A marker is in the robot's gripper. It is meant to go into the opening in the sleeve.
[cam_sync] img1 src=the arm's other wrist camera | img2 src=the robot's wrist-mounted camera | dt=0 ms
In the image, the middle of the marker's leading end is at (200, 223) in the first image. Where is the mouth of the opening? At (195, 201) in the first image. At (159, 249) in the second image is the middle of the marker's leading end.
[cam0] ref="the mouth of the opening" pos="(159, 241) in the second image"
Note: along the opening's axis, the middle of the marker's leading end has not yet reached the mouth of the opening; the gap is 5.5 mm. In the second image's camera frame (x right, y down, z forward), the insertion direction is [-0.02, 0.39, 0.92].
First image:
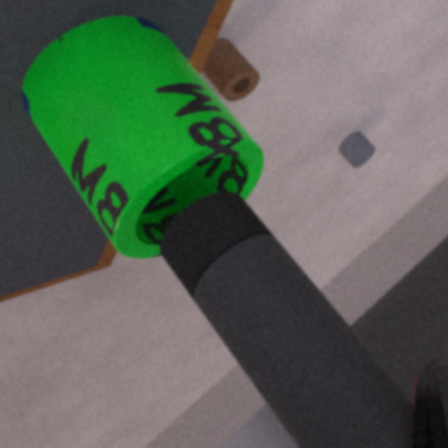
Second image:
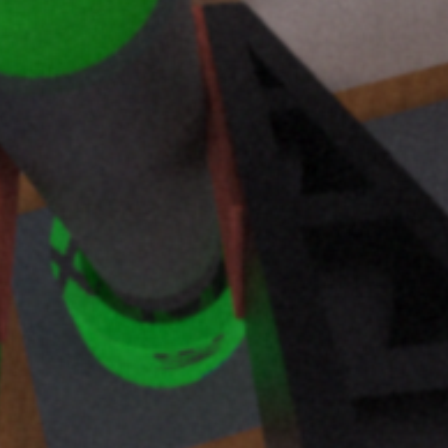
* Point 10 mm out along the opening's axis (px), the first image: (223, 239)
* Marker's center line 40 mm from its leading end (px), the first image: (334, 396)
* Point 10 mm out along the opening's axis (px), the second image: (158, 223)
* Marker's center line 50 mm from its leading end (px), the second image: (119, 149)
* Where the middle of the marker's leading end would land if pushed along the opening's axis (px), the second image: (160, 259)
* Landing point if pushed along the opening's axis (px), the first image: (185, 202)
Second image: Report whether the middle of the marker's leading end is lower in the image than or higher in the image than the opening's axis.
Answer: Lower
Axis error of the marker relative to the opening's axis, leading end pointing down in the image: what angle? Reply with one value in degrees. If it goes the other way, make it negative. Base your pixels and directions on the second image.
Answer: -3
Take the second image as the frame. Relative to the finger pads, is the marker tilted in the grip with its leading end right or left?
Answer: Right
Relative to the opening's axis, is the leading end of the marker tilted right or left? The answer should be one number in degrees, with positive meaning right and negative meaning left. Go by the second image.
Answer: 3
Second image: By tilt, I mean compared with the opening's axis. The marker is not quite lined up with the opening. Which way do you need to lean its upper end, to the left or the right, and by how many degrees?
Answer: To the right, 3°
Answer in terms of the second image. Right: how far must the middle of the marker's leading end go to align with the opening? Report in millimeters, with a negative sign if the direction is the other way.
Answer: 0
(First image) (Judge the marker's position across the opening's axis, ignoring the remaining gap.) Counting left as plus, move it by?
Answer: -2 mm
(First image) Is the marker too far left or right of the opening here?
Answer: left
